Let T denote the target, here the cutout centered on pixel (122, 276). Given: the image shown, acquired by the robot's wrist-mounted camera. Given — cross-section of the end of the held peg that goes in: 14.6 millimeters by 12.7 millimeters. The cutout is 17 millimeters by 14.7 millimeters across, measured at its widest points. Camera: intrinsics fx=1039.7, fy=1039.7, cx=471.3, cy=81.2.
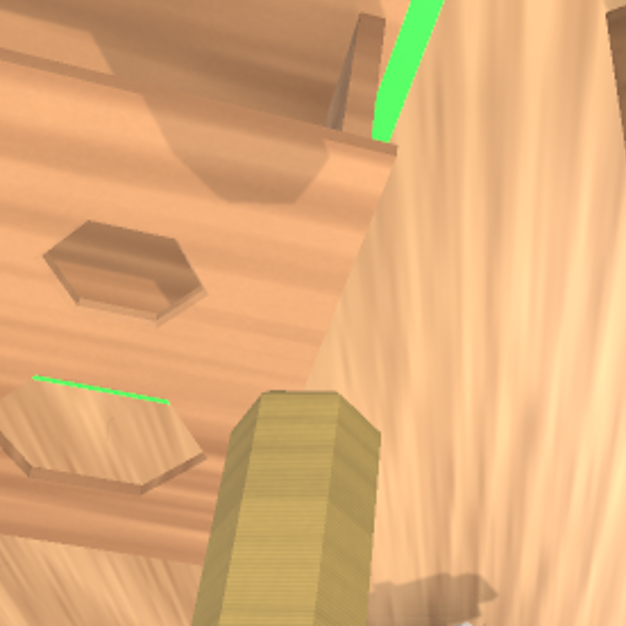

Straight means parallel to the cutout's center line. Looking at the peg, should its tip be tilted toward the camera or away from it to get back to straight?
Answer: toward
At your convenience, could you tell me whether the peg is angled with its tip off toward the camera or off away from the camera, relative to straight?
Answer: Away
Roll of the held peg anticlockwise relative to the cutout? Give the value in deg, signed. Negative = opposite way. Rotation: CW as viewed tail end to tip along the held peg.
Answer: 17
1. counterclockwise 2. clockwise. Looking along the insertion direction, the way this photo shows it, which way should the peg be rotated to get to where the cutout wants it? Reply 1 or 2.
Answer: 2
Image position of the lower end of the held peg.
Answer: (307, 423)
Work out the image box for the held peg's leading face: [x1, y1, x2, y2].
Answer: [247, 390, 367, 454]
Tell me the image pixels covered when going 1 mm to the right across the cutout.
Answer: 9.8
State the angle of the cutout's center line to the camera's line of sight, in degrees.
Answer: 53°
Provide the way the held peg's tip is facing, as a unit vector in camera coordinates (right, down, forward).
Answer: [0.00, -0.62, 0.79]
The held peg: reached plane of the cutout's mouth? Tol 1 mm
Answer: No
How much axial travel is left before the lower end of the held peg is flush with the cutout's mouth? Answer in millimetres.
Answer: 14.1 mm
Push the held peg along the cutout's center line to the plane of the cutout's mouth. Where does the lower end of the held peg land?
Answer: (324, 307)
